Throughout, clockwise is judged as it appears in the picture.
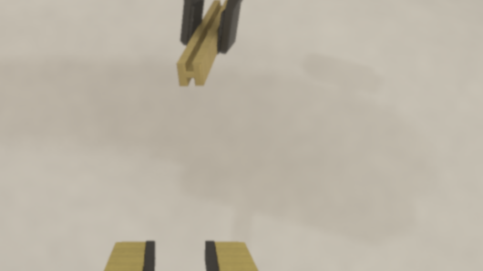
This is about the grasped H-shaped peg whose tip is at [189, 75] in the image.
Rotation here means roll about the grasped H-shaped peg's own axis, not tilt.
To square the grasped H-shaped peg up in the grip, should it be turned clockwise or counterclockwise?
Clockwise
